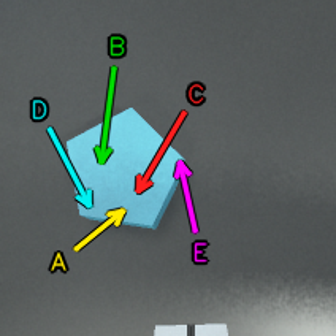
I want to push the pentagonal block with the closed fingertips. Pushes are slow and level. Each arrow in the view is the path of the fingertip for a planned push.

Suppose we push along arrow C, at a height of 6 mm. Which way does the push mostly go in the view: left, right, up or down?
down

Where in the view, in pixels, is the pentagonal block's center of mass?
(126, 174)

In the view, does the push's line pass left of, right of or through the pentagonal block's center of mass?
Right of it

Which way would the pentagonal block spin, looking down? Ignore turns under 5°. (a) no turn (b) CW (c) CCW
b
